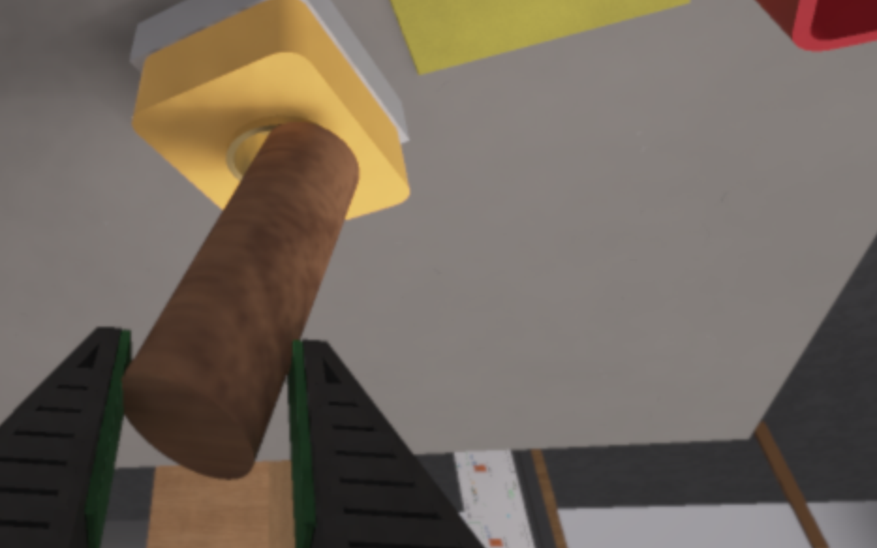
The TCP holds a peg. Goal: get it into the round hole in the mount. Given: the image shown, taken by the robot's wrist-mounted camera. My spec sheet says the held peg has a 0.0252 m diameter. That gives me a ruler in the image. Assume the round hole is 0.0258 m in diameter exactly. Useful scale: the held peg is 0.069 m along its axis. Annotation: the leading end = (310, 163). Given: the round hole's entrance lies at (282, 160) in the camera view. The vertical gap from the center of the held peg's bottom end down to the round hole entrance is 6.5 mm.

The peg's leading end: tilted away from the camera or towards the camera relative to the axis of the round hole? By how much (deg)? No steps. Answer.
13 degrees away
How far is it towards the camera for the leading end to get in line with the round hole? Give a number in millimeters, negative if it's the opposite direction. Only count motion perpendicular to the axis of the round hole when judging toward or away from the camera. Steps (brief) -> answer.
Leading end at (310, 163), round hole at (282, 160)
Gap along the axis ≈ 6.5 mm
Pushed straight in, it lands at (308, 142)
Its miss has a component of 17.5 px towards the camera
Scale that way ≈ 2.38 px/mm
Offset = 17.5 / 2.38 = 7.4 mm
So: -7.4
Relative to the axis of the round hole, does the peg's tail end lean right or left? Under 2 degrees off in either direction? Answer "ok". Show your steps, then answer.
Leading end at (310, 163)
50 mm back along its center line: (229, 331)
If it were straight, that would be at (323, 379)
The difference has a component of 91.3 px left
At about 5.31 px/mm, that's 91.3 / 5.31 = 17.2 mm
Its tail end leans asin(17.2 / 50) = 20° that way, so its leading end points right
So: Left
